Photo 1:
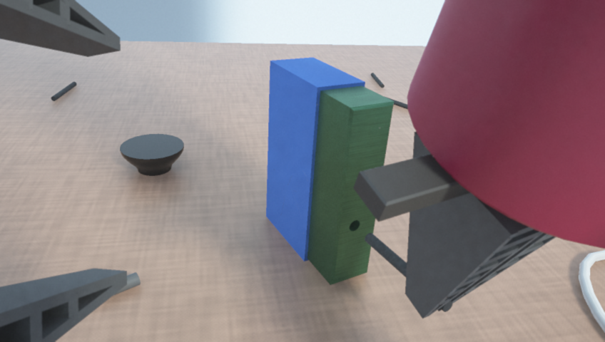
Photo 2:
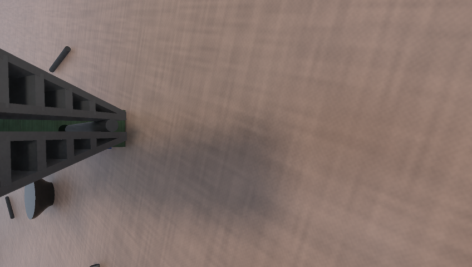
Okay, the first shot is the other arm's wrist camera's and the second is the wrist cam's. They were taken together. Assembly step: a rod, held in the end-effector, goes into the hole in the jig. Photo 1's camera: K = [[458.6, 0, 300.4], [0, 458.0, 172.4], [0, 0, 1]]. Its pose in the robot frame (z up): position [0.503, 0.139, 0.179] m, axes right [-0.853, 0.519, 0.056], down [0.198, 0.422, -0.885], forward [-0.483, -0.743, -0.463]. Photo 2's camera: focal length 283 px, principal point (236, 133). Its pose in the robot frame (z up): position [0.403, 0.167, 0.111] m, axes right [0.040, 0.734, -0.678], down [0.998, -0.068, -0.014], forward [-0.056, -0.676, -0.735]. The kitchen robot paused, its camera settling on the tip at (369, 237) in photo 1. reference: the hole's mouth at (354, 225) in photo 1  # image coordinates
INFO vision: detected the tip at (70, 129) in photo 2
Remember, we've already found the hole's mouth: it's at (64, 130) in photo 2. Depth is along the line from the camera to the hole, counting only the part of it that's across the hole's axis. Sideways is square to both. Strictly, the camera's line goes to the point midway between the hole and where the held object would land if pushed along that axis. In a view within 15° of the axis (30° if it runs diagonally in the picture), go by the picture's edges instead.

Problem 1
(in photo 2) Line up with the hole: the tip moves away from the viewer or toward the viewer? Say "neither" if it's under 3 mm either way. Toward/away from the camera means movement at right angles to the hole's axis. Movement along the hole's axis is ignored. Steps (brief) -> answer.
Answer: Photo 2: tip at (70, 129), hole at (64, 130)
Photo 1: tip at (369, 237), hole at (354, 225)
Let g be the gap along the axis, d the offset away from photo 2's camera, and s the offset downward in photo 2
s ≈ -0.1 mm
In photo 2 it looks 2.3 mm out along the axis: 0.28 g + 0.96 d = 2.3
In photo 1 it looks 7.7 mm out along the axis: 0.76 g + 0.52 d - 0.38 s = 7.7
Solving: g = 10.5 mm, d = -0.7 mm
Answer: neither
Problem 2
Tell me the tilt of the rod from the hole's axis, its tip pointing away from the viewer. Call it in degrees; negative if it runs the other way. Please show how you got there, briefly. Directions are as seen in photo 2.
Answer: If it were straight, the rod would be seen about 17° from end-on
It's seen about 16° from end-on
Its rear end leans 17 - 16 = 1° toward the viewer, so its tip points away from the viewer
Answer: 1
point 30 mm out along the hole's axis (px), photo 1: (398, 265)
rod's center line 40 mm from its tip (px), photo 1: (436, 296)
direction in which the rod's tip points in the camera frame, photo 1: [-0.48, -0.42, 0.77]
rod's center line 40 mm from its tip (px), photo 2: (105, 126)
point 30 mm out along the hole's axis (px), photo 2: (88, 128)
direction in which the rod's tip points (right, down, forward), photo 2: [-0.72, 0.02, 0.69]
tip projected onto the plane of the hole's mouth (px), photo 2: (63, 130)
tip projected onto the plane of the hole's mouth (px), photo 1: (354, 224)
